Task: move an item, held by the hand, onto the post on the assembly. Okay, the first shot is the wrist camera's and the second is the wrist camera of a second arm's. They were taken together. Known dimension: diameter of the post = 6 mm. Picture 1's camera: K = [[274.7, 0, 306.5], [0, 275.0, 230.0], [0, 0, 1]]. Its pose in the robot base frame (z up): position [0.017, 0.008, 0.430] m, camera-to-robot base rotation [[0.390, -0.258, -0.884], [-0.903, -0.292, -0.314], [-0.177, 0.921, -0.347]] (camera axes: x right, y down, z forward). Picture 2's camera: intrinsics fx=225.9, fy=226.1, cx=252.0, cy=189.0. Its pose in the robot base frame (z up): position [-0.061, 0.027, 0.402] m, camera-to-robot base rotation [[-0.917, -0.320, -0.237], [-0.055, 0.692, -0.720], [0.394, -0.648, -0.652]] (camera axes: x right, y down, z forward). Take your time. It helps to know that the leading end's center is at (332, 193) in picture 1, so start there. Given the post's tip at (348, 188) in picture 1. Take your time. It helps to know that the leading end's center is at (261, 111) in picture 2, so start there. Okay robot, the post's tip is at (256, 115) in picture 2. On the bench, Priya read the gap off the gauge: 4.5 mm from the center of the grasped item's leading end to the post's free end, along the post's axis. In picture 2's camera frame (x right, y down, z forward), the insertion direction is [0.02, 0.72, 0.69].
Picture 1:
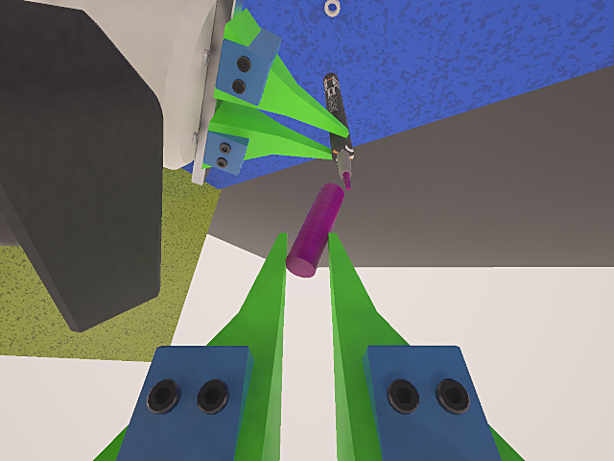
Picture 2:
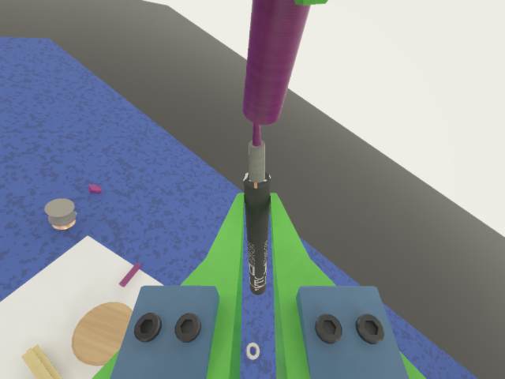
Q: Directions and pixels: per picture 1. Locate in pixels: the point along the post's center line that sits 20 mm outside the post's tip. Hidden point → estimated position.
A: (353, 223)

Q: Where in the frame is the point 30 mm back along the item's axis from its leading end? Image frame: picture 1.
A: (307, 249)

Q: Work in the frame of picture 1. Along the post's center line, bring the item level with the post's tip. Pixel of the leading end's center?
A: (331, 186)

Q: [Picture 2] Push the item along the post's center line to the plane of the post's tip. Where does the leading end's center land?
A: (261, 127)

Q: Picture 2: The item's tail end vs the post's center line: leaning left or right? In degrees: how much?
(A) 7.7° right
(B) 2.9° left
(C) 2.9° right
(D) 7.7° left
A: A

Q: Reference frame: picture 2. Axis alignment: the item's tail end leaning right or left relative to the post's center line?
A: right

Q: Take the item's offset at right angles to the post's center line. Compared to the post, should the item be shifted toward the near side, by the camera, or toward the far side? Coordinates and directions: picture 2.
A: Toward the far side, 7 mm.

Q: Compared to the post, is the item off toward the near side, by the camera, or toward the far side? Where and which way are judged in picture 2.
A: Toward the near side, 7 mm.

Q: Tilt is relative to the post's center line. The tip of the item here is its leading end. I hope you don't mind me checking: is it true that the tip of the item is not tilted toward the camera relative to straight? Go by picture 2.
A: Yes

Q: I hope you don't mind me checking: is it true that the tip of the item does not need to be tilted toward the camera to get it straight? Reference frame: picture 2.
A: No

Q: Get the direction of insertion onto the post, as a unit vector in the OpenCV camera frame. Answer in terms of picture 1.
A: [0.00, -0.73, 0.68]

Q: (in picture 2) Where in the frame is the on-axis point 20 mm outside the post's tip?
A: (255, 37)
